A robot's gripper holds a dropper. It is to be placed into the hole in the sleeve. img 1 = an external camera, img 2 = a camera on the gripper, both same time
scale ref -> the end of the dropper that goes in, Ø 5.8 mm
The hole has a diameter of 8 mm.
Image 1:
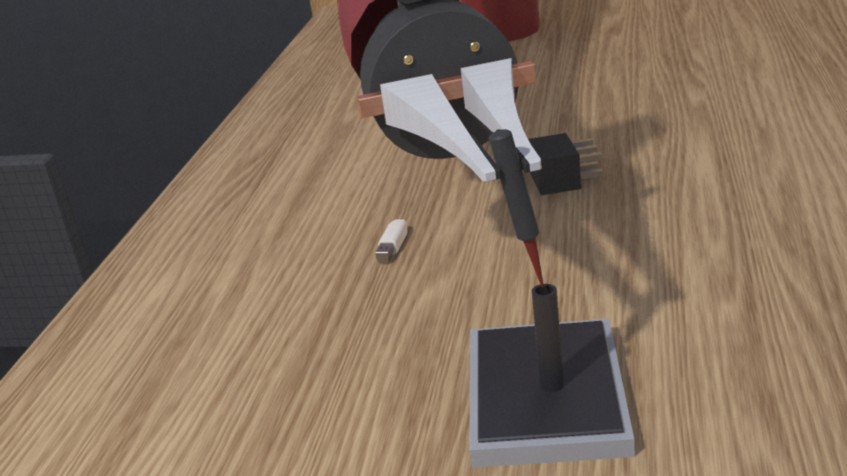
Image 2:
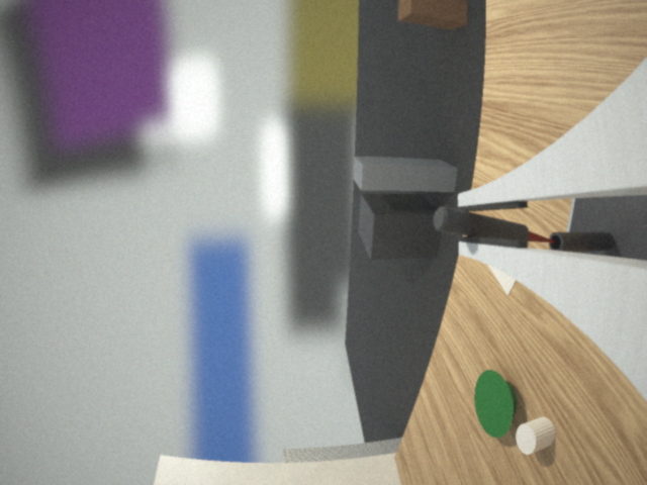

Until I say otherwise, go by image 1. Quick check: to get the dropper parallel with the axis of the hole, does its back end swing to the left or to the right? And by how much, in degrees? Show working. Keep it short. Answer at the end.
Leading end at (542, 286)
50 mm back along its center line: (513, 183)
If it were straight, that would be at (534, 182)
The difference has a component of 20.6 px to the left
At about 2.44 px/mm, that's 20.6 / 2.44 = 8.4 mm
Its back end leans asin(8.4 / 50) = 10° that way, so its leading end points to the right
Final answer: 10° right
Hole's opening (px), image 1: (544, 290)
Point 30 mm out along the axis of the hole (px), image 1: (539, 229)
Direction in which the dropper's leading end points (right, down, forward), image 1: [0.29, 0.87, 0.40]
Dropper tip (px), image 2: (553, 241)
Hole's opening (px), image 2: (555, 242)
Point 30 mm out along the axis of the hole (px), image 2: (513, 243)
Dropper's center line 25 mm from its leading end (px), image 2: (522, 235)
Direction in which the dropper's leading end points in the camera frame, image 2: [0.97, 0.11, 0.21]
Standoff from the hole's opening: 1.9 mm
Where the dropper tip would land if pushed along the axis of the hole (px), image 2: (556, 241)
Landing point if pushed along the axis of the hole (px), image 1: (542, 290)
